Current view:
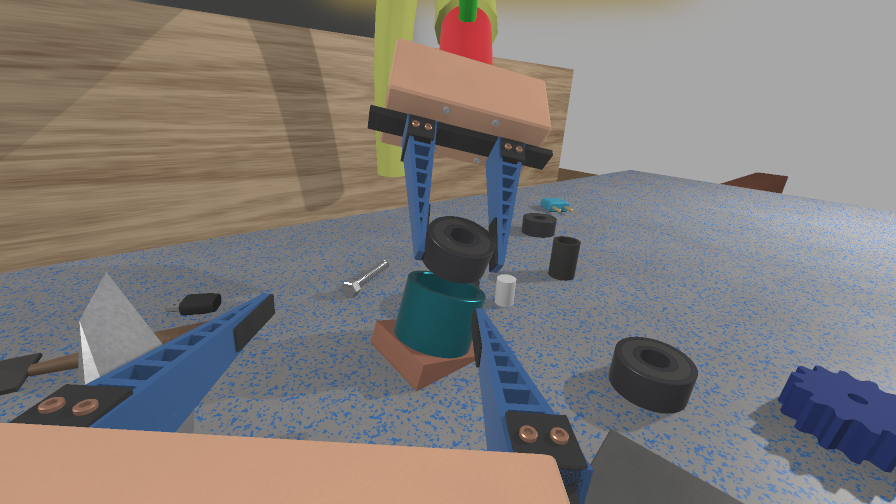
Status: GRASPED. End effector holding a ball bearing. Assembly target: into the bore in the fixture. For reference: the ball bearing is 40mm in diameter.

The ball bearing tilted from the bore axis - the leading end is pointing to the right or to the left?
Left
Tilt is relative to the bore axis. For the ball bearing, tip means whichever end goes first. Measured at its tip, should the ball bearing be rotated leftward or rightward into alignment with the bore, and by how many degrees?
Rightward, 3°
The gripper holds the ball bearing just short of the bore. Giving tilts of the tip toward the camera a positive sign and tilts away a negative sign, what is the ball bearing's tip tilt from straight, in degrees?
-25°
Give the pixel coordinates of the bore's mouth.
(447, 284)
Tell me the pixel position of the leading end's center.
(453, 260)
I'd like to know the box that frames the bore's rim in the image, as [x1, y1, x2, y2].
[414, 272, 479, 298]
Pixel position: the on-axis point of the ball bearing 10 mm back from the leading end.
(458, 247)
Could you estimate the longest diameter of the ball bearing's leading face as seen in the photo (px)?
66
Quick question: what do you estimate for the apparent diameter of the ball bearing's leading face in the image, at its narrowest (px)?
39
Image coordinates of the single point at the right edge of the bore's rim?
(479, 293)
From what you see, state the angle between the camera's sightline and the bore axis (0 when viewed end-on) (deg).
74
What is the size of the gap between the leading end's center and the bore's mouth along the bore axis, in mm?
14.8
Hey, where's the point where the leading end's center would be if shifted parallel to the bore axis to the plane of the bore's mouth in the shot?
(446, 283)
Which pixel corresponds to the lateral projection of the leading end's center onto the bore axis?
(454, 261)
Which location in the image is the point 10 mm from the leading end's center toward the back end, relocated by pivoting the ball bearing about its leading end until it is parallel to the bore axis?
(458, 244)
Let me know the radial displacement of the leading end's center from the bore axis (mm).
2.5
